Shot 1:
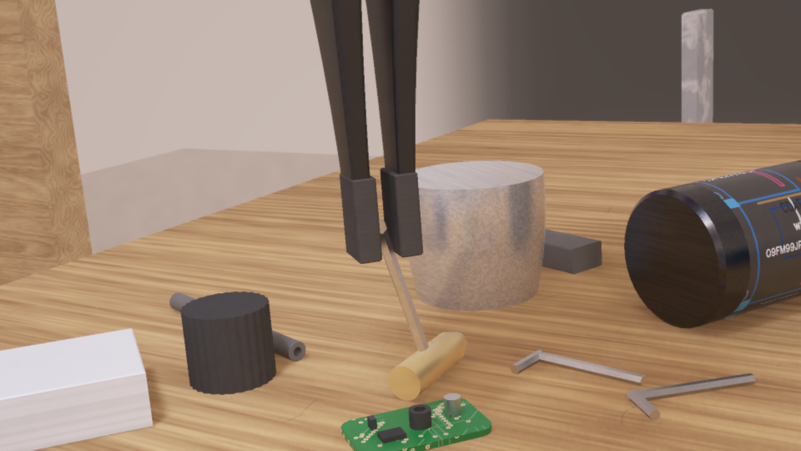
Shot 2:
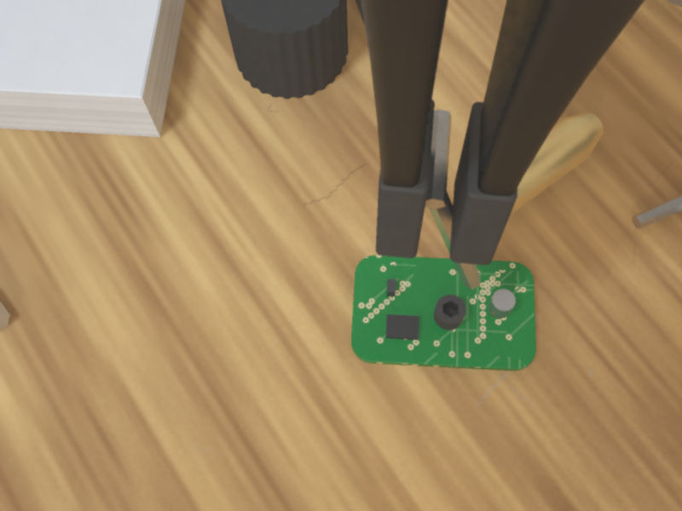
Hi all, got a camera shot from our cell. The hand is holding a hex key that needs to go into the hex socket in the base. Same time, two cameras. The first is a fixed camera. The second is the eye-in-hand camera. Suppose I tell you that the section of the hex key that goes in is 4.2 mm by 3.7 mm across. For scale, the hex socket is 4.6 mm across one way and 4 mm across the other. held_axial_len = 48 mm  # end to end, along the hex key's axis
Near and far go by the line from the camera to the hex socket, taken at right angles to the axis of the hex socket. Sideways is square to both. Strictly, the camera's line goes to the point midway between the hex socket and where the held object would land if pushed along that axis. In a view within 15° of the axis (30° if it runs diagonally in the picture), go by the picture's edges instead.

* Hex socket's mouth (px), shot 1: (419, 409)
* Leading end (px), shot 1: (423, 348)
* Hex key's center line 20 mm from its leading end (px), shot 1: (404, 296)
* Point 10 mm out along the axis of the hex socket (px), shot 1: (417, 381)
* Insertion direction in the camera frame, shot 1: [0.07, 0.97, 0.24]
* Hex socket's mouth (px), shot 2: (450, 308)
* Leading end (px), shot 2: (472, 281)
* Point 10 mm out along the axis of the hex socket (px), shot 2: (455, 296)
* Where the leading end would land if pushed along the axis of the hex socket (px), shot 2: (461, 310)
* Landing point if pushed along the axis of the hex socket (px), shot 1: (427, 407)
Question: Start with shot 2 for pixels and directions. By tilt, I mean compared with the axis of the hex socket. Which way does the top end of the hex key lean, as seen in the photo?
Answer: Left
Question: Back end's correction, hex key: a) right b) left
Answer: a
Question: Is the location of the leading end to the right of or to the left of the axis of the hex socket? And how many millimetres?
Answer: 3 mm right
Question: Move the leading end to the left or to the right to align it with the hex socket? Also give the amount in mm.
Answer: 3 mm left
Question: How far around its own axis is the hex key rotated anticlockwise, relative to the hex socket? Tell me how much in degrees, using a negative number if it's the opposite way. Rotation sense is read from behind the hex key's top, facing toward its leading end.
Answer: -3
